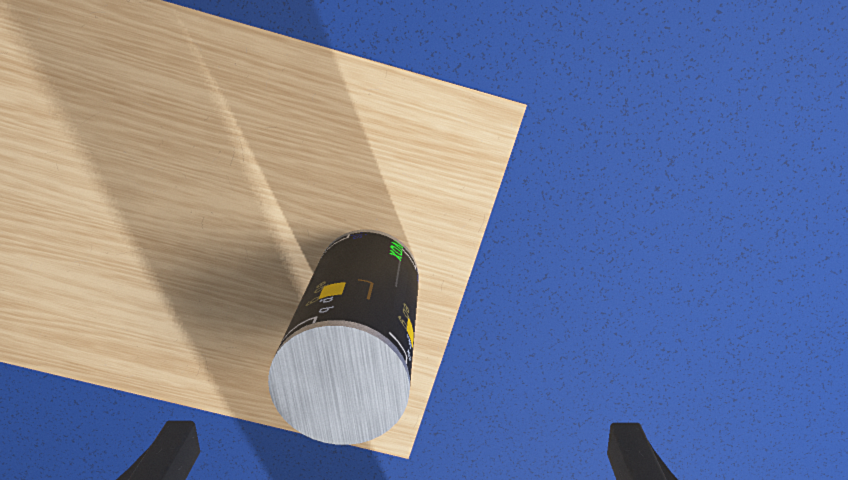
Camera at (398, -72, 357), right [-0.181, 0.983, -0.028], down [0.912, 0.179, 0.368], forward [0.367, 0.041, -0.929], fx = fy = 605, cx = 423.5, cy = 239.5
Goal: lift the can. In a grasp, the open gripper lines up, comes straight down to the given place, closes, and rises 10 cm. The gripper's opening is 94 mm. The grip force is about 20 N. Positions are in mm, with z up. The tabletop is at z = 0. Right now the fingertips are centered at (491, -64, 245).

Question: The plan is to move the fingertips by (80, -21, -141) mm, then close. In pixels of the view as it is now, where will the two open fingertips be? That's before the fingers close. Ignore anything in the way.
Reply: (255, 365) and (444, 366)

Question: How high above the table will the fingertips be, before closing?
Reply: 104 mm

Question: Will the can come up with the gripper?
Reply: Yes.

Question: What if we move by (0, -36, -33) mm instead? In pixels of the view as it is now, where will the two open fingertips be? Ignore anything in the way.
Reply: (112, 336) and (449, 336)

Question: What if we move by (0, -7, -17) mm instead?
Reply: (194, 388) and (562, 389)
